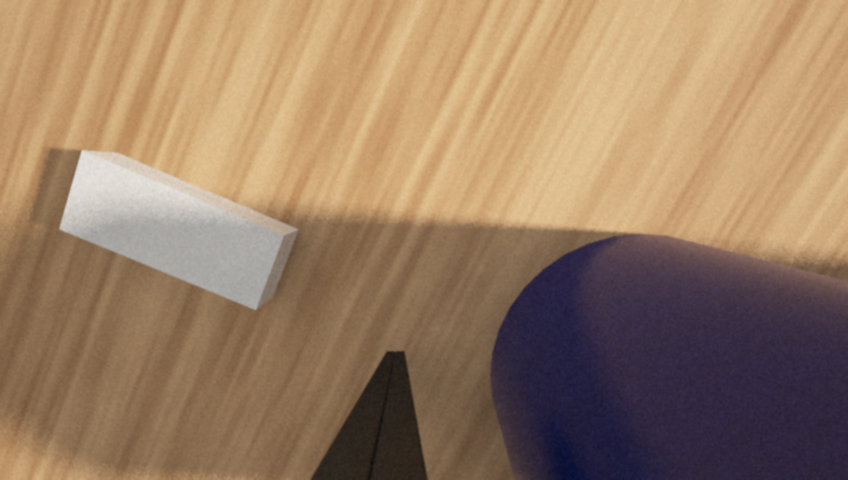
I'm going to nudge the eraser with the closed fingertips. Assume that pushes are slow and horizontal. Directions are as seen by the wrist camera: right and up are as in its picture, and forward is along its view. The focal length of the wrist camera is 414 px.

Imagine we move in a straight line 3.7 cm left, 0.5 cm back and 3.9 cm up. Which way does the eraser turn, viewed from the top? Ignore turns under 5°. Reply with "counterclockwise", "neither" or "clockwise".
counterclockwise

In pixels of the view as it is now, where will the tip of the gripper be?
(257, 232)

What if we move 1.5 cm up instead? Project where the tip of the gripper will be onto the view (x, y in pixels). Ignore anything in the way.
(396, 319)

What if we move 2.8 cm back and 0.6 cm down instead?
(387, 442)

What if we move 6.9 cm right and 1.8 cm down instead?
(643, 436)
